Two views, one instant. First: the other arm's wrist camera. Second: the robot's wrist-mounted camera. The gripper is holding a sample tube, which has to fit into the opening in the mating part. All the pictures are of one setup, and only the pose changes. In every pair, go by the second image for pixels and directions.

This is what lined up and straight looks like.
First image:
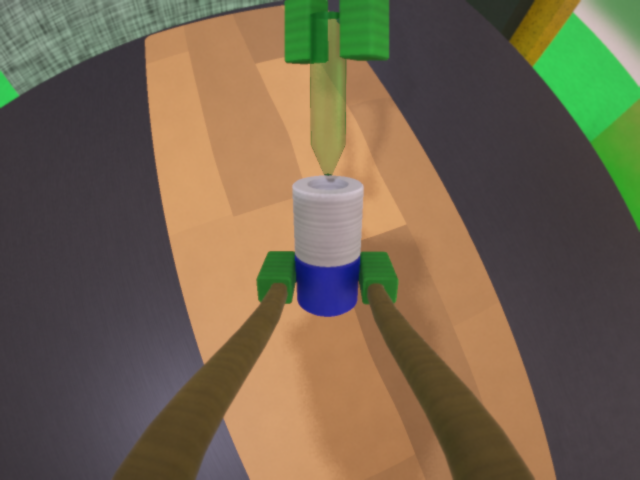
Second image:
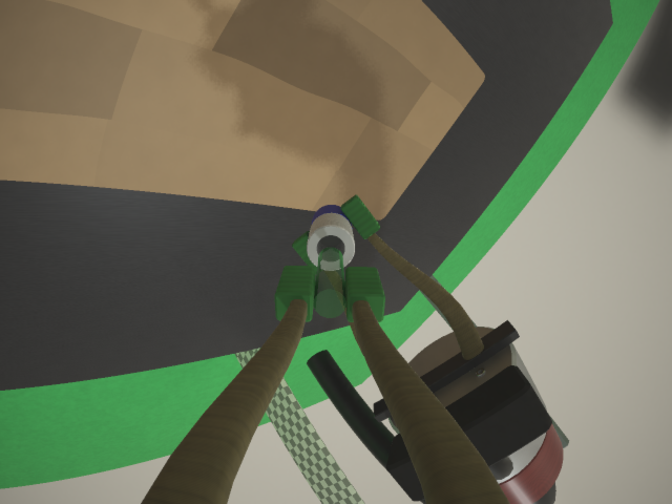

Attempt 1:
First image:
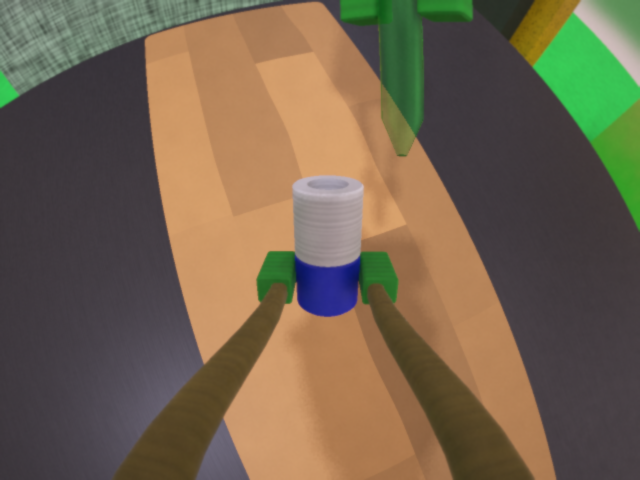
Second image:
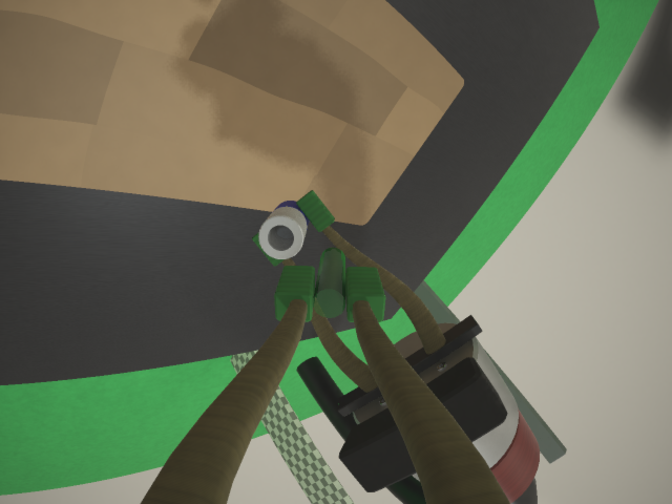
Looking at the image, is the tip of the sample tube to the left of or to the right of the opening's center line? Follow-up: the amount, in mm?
right, 19.9 mm

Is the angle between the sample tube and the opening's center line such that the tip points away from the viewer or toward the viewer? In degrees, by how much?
toward, 2°
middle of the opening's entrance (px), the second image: (280, 238)
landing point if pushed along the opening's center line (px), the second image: (333, 243)

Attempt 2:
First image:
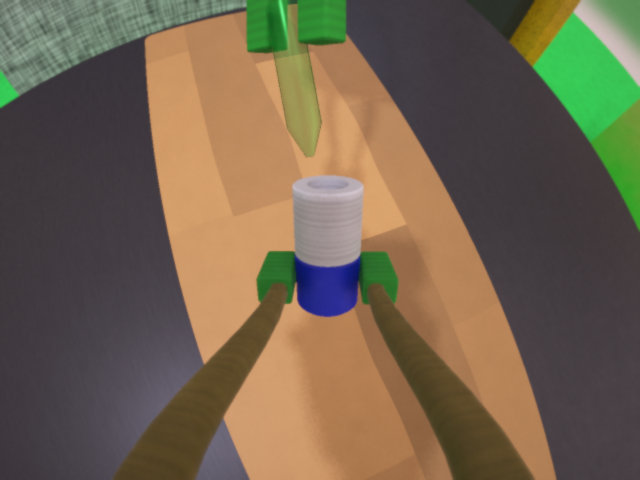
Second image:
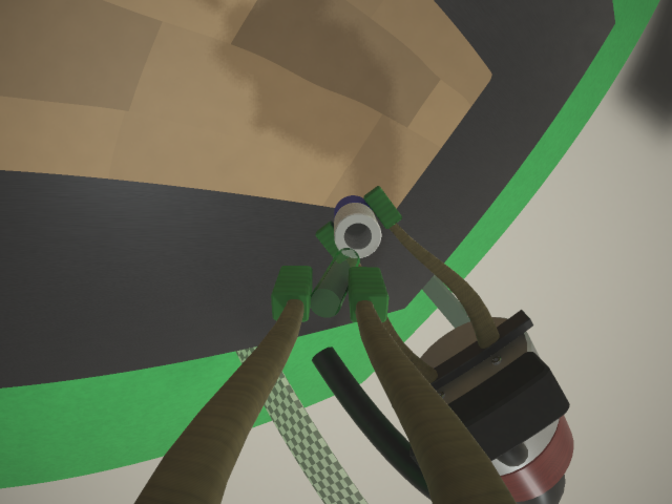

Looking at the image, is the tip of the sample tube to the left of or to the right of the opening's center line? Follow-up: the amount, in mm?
left, 3.3 mm

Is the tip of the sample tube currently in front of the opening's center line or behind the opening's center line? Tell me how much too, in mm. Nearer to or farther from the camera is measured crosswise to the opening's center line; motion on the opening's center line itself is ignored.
behind, 2.9 mm

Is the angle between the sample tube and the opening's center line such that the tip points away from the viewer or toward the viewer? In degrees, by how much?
away, 3°
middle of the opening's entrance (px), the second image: (357, 236)
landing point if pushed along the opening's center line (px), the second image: (350, 245)

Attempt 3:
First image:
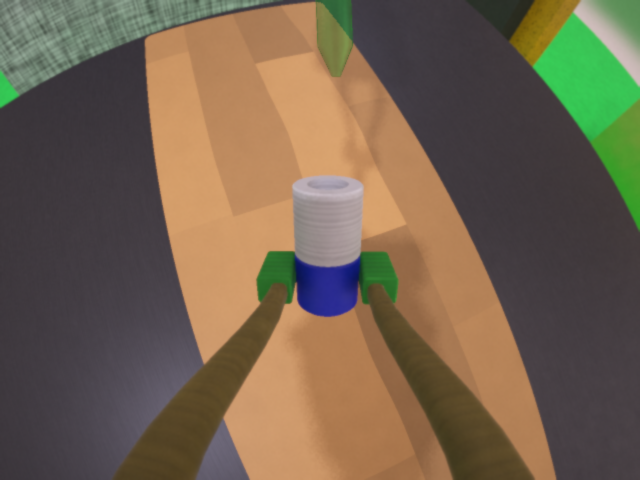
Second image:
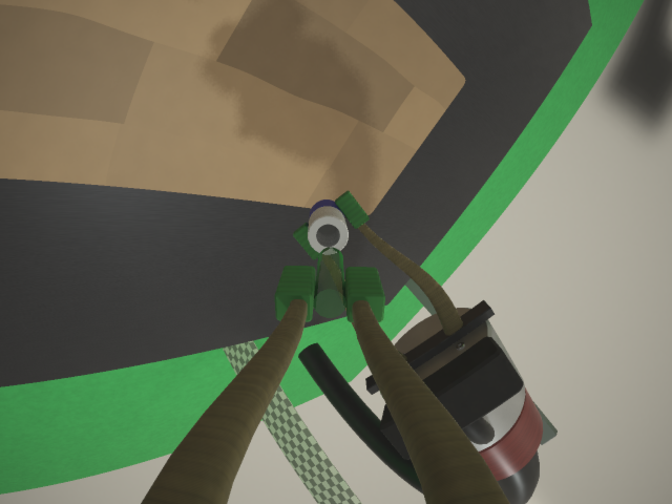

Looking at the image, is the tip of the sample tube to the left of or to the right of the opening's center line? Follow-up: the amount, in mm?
right, 0.5 mm

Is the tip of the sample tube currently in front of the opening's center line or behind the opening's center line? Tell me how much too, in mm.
in front, 2.7 mm

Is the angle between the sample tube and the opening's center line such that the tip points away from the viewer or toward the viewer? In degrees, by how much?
0°
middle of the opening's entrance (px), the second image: (328, 235)
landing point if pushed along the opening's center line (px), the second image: (328, 229)

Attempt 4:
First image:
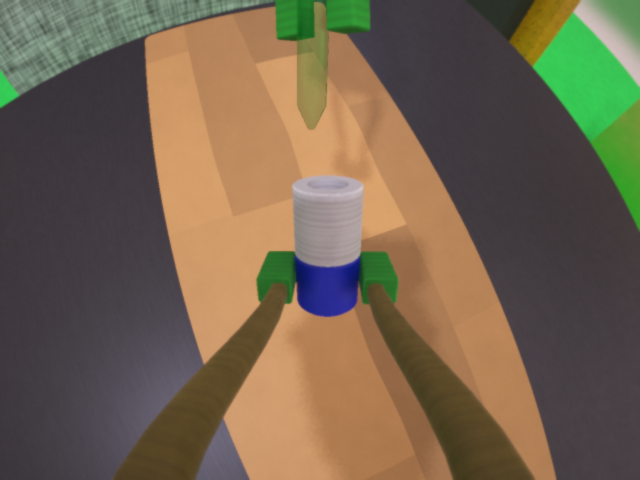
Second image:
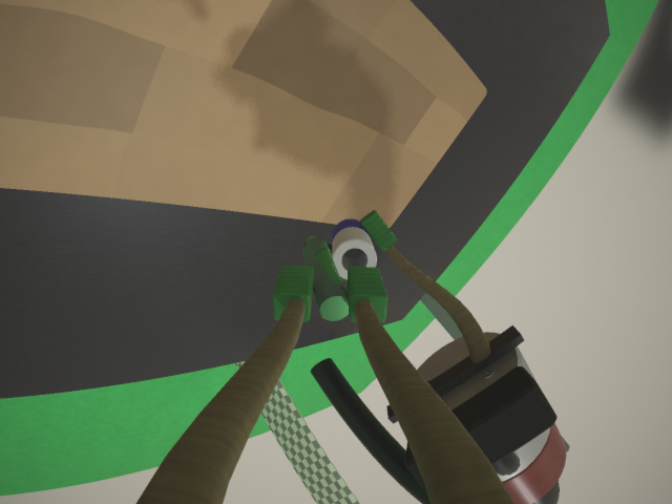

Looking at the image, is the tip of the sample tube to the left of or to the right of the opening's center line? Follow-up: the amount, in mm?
left, 15.5 mm

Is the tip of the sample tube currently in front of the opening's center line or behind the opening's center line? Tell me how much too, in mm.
in front, 12.8 mm

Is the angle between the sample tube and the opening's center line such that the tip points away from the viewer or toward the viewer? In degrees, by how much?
toward, 12°
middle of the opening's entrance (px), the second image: (354, 260)
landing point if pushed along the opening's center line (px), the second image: (313, 229)
